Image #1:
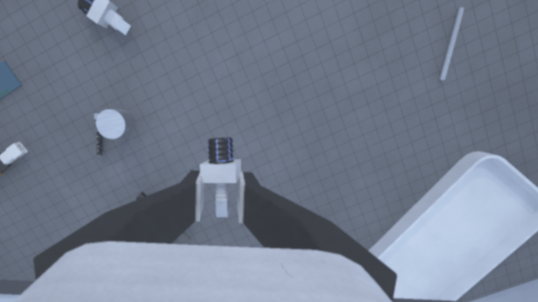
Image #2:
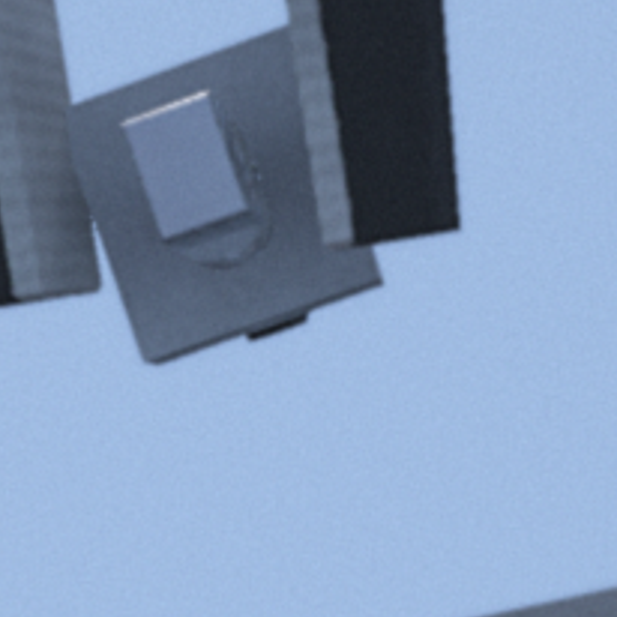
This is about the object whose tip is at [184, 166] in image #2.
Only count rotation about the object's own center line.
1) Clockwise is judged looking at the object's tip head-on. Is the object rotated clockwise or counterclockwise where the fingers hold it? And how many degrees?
Counterclockwise, 11°
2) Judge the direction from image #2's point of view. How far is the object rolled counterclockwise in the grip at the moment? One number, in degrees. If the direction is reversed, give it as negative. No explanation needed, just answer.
11
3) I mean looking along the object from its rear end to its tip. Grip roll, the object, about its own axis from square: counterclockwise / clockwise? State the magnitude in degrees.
Clockwise, 11°
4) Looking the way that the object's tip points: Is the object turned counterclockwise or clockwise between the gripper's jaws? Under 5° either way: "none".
Clockwise
